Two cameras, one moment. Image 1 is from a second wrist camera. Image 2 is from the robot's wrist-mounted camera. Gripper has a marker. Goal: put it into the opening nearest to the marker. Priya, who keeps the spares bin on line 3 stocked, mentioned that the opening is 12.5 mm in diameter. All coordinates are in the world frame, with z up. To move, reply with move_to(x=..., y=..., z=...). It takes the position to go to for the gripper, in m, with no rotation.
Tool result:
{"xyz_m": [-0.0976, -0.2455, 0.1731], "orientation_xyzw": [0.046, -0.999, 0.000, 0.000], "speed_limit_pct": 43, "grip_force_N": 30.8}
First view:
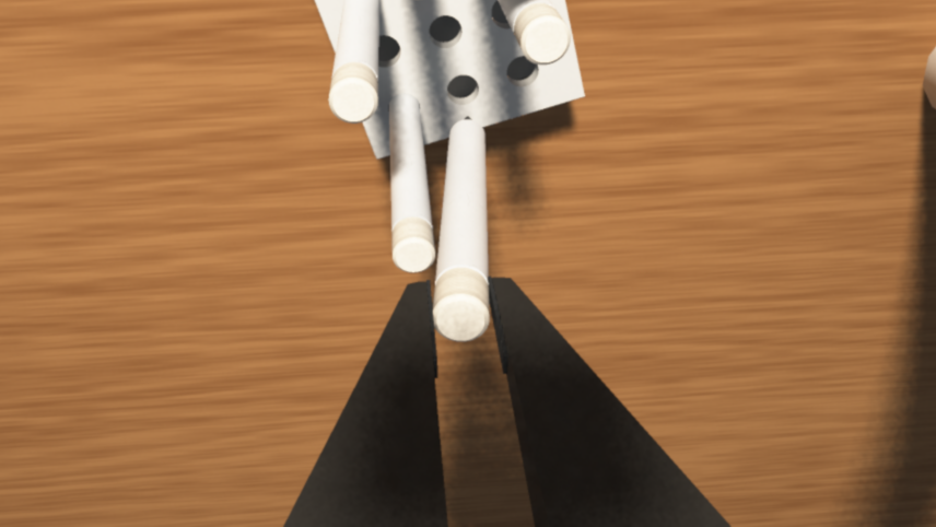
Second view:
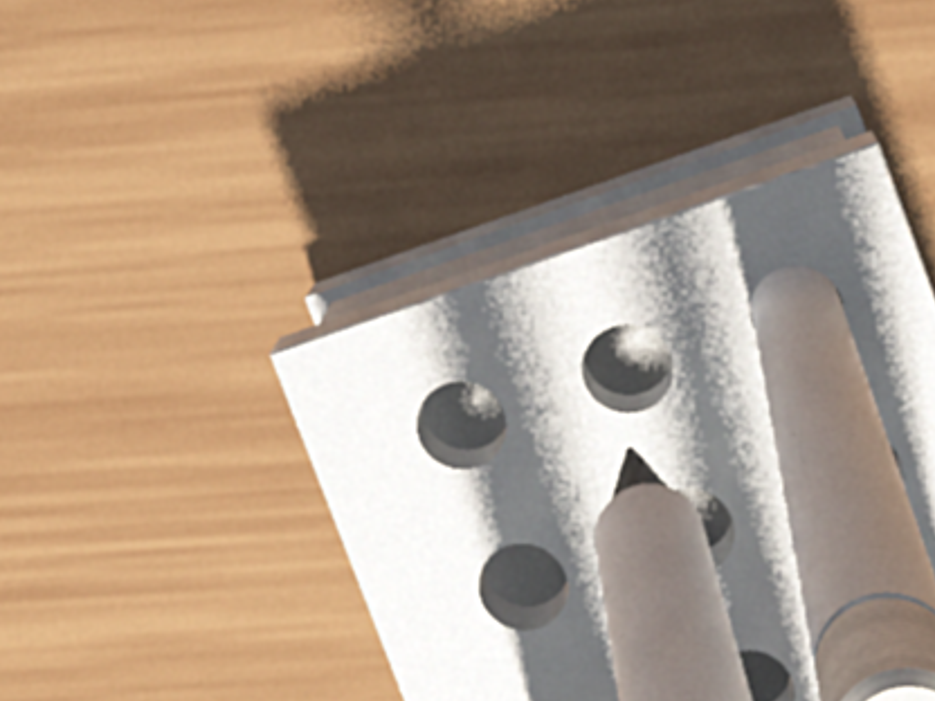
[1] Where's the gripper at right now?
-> [-0.0976, -0.2455, 0.1731]
